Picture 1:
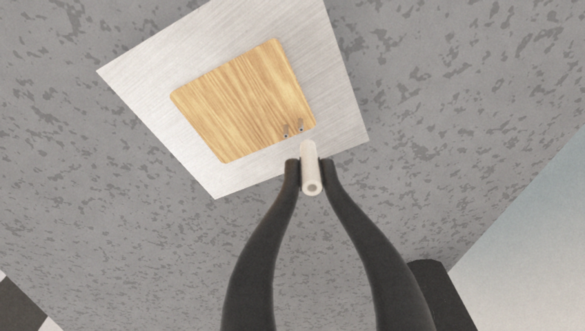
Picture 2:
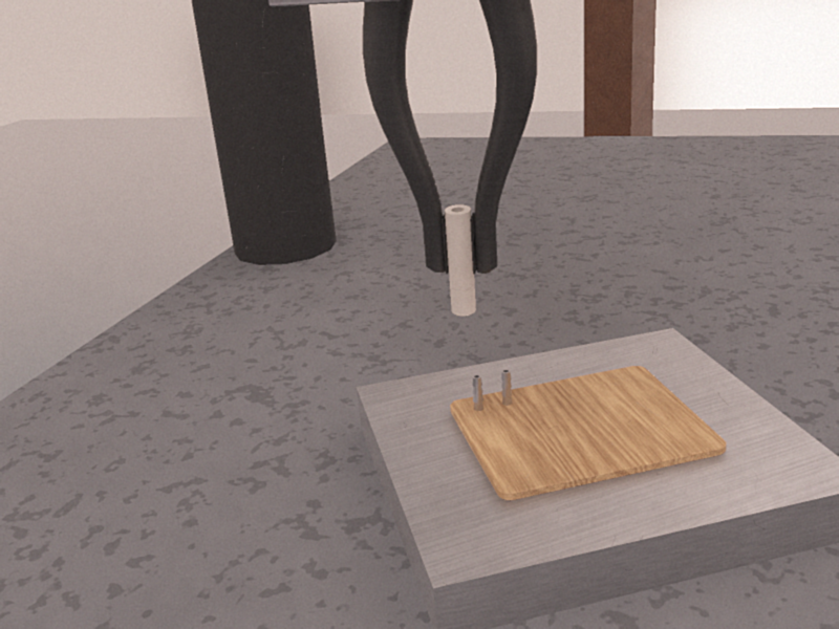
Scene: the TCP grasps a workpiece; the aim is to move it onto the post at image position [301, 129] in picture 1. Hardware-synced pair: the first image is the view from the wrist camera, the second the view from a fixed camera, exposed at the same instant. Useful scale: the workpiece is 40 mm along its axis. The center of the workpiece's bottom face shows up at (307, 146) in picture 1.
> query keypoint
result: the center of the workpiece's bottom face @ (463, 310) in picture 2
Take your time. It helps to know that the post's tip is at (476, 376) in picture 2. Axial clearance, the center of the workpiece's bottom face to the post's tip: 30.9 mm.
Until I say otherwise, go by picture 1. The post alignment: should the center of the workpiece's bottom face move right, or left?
Left

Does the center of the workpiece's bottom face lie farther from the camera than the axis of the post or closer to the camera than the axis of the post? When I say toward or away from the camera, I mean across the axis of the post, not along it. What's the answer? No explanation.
Closer

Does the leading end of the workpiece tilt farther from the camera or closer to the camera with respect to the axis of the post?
Farther

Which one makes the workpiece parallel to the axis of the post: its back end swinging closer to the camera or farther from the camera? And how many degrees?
5° farther
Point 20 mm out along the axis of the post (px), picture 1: (302, 145)
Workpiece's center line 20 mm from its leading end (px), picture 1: (309, 164)
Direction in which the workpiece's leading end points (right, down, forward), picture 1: [0.00, -0.54, 0.84]
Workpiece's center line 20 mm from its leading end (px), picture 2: (460, 261)
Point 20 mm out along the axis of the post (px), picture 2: (473, 329)
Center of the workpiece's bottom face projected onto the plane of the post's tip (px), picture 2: (468, 384)
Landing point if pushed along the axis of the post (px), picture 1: (304, 121)
